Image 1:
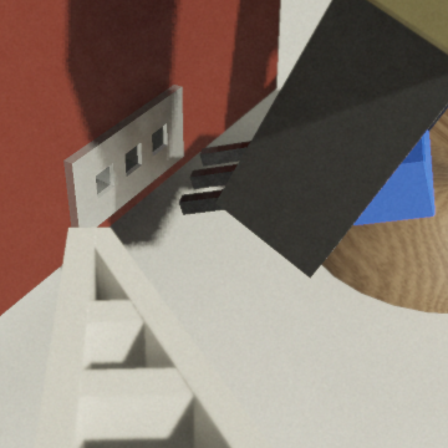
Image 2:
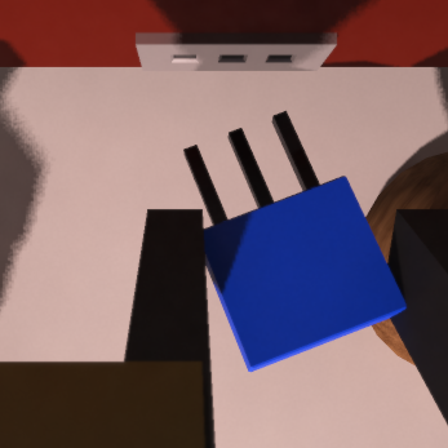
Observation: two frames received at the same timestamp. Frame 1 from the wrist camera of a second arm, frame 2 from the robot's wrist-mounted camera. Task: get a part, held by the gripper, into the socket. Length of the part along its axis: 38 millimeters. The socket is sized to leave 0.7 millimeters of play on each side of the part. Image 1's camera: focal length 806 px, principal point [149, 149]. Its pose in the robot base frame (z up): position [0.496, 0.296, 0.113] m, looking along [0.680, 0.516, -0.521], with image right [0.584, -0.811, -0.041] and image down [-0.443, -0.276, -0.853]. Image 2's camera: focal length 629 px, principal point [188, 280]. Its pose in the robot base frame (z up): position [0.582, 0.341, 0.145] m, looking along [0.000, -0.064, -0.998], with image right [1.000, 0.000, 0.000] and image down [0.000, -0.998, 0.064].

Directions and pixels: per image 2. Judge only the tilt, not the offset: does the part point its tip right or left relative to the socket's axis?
Left
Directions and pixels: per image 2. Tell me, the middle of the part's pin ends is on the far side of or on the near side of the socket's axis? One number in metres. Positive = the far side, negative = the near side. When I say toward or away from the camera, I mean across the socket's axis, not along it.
0.0002
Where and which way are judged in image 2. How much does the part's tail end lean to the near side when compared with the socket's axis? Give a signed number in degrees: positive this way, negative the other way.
16
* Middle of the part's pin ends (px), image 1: [193, 179]
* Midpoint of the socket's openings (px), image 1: [133, 159]
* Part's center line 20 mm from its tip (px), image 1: [311, 163]
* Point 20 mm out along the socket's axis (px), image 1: [231, 194]
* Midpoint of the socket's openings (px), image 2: [232, 58]
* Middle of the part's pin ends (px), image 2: [234, 133]
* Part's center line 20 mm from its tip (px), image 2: [280, 239]
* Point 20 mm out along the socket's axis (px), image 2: [232, 179]
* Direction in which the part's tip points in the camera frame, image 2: [-0.36, -0.91, 0.22]
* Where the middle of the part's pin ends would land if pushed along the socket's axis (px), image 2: [235, 58]
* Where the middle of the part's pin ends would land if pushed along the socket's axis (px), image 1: [134, 159]
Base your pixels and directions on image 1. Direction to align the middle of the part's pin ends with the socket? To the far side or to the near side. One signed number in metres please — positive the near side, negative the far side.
0.0004
